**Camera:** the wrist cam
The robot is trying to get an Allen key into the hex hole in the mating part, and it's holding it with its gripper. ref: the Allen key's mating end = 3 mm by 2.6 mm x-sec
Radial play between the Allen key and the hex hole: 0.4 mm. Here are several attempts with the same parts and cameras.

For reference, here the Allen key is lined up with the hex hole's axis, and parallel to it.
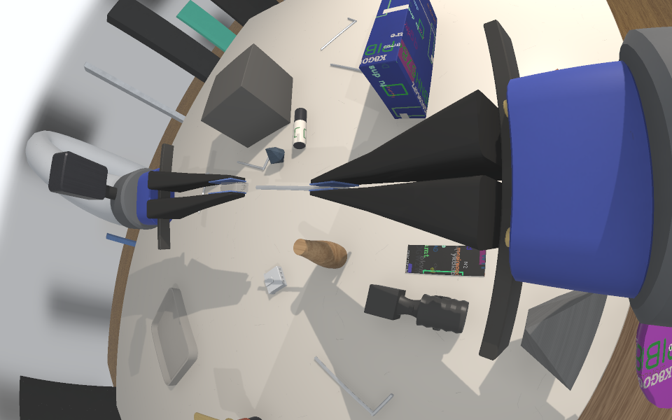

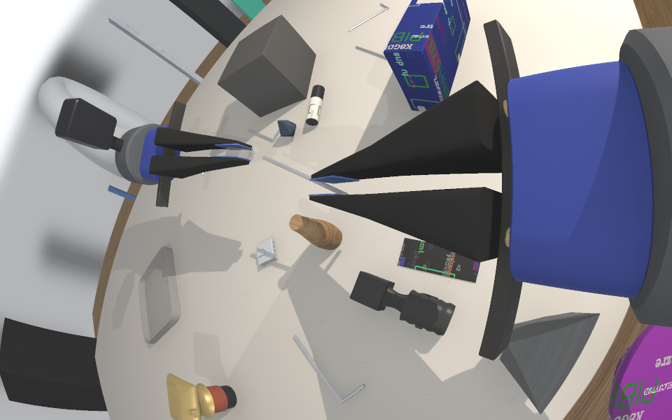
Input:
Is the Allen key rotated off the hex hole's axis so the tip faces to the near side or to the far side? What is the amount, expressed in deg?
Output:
2° to the far side
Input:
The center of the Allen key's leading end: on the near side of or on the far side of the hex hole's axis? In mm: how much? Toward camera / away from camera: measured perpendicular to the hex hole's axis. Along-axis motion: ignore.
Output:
2.8 mm to the far side
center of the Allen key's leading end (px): (263, 157)
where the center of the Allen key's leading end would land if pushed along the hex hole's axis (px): (252, 155)

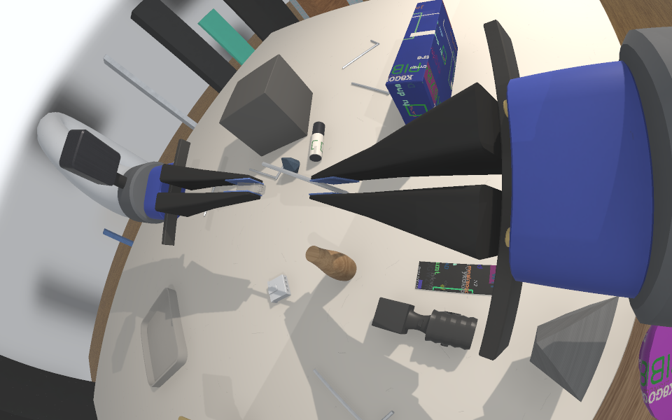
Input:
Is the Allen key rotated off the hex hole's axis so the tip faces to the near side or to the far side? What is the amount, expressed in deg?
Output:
3° to the far side
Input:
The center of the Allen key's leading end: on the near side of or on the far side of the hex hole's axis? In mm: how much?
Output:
3.1 mm to the near side
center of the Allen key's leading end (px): (262, 163)
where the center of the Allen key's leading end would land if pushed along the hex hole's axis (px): (261, 163)

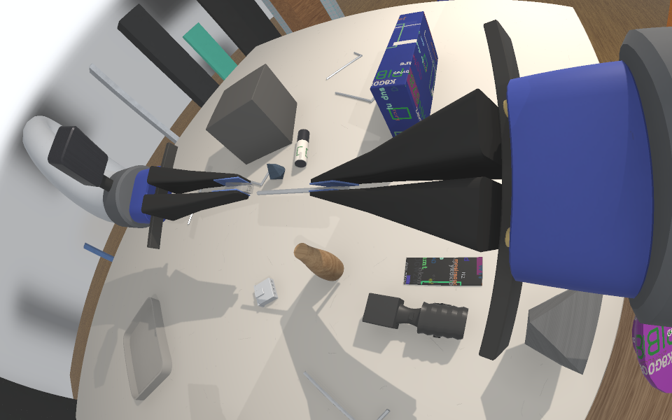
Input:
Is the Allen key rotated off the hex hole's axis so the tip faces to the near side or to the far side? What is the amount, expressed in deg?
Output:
5° to the far side
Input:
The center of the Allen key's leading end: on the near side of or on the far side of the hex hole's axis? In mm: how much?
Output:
2.8 mm to the near side
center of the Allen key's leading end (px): (257, 193)
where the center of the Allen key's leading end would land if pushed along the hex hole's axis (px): (247, 192)

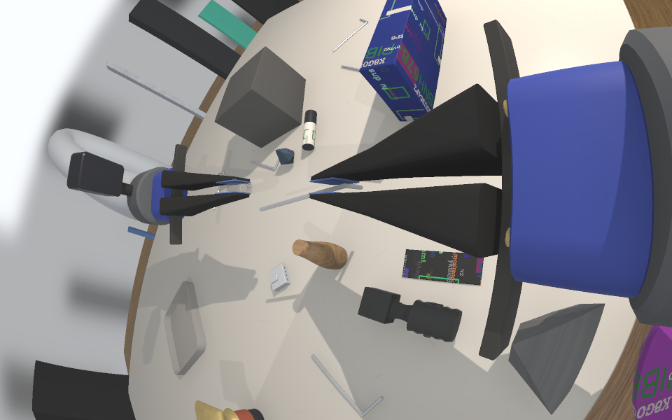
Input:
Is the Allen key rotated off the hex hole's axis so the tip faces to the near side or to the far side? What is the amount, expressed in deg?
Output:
1° to the near side
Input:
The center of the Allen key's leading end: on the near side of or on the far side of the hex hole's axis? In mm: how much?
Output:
3.2 mm to the near side
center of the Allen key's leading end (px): (260, 209)
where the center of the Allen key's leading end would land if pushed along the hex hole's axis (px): (244, 207)

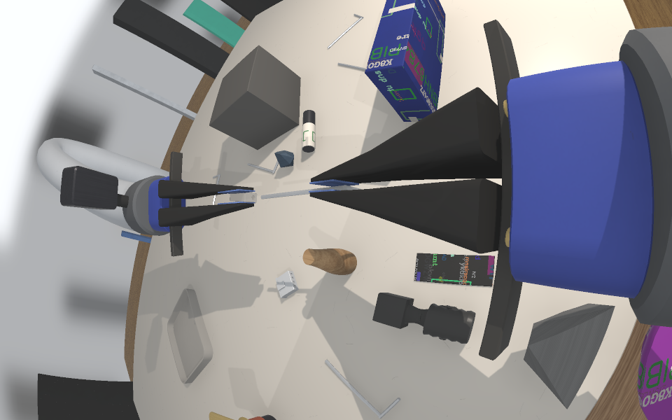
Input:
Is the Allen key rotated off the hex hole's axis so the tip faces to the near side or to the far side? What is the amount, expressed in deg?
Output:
4° to the far side
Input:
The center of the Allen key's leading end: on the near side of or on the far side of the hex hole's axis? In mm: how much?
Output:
1.1 mm to the far side
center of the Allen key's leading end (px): (261, 197)
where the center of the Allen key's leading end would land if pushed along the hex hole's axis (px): (254, 196)
